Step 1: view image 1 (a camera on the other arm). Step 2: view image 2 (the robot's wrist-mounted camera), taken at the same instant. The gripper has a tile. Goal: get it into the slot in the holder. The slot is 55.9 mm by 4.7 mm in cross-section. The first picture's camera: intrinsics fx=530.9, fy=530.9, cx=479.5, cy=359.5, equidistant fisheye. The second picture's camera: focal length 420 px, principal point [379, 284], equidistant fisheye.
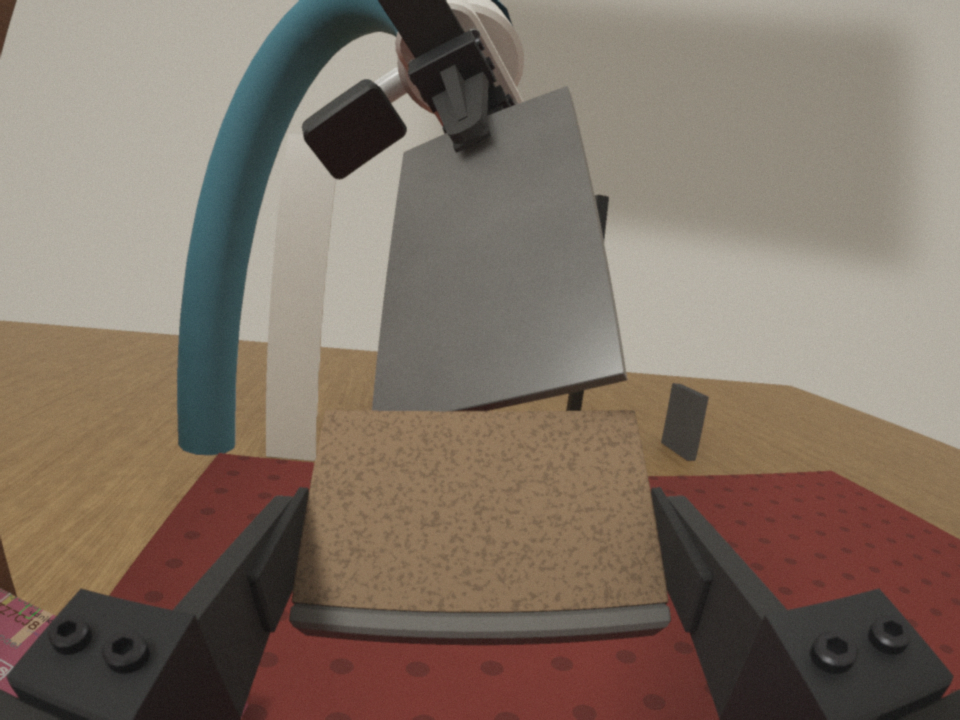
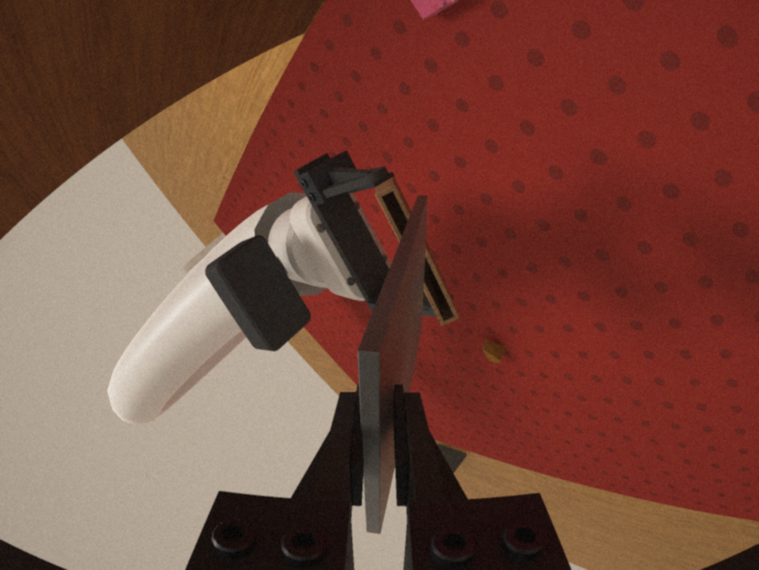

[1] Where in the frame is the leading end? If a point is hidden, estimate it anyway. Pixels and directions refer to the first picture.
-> [487, 407]

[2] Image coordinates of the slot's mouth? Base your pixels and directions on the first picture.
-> [480, 422]

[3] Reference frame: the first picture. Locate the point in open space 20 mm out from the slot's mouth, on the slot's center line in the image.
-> [480, 345]

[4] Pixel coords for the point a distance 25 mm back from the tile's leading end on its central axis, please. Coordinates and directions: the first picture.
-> [486, 302]

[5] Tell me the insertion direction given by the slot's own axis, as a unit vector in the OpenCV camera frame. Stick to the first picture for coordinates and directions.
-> [0.00, 0.75, -0.66]

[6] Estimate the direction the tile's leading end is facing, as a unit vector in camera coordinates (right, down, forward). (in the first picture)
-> [0.00, 0.87, -0.49]

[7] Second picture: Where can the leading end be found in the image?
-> [420, 266]

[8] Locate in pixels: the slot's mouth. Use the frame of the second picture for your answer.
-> [420, 259]

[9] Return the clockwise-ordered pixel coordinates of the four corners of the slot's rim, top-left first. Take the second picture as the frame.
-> [381, 196], [392, 191], [454, 316], [443, 321]

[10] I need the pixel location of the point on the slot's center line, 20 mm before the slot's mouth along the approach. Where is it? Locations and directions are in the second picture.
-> [425, 279]

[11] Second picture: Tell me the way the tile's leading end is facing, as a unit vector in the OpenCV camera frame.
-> [0.18, -0.45, 0.87]

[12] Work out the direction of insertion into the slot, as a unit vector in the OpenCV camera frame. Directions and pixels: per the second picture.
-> [0.00, -0.38, 0.93]

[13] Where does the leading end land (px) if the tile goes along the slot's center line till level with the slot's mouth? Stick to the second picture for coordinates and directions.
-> [419, 264]

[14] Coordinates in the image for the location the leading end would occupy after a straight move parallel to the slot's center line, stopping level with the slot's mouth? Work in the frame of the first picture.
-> [487, 419]

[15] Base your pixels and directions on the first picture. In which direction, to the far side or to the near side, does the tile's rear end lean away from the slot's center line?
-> Near side

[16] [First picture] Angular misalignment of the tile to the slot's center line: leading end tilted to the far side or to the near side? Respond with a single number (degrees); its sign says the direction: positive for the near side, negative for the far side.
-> -12

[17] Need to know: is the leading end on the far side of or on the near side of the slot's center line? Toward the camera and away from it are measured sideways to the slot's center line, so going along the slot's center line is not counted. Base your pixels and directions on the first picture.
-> Near side

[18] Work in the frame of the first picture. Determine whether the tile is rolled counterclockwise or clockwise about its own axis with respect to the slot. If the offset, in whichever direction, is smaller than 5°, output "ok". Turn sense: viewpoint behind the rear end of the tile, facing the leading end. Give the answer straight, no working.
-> Clockwise

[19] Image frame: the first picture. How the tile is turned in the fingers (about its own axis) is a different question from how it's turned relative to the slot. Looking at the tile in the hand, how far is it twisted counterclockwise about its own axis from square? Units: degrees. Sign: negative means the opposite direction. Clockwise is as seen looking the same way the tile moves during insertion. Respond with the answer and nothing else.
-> 0

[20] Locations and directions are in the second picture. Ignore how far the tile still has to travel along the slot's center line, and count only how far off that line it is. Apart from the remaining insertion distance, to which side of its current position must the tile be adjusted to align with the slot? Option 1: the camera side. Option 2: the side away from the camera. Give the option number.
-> 1

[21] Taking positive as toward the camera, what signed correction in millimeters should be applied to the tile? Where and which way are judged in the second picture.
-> +1.6 mm

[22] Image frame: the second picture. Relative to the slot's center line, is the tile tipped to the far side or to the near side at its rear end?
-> Far side
